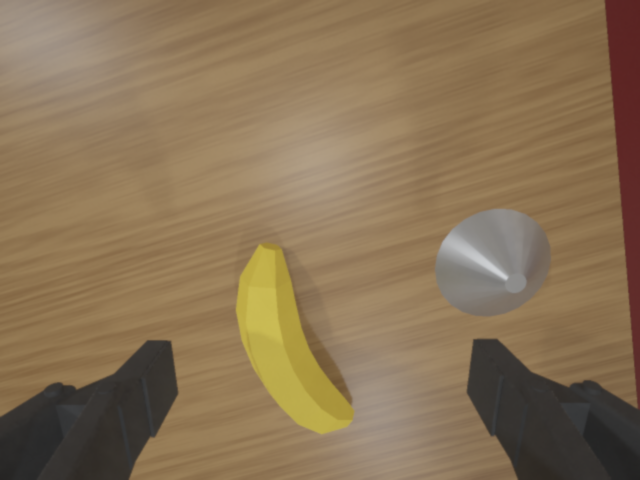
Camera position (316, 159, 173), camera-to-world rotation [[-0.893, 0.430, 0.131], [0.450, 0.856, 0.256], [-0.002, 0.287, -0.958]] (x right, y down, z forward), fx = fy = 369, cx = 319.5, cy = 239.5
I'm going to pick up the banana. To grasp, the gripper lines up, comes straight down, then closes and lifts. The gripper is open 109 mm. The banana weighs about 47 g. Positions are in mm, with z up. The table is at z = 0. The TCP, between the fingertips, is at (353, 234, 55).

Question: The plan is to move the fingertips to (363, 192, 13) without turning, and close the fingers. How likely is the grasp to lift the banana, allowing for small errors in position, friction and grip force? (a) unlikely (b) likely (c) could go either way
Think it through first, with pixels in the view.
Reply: Open fingertips: (139, 247) and (380, 245)
Their height above the table: 13 mm
Way in: clear.
The fingers overlap it by 3 mm from their tips.
They meet a corner or a slope.
That's too steep for friction to hold.
Answer: a
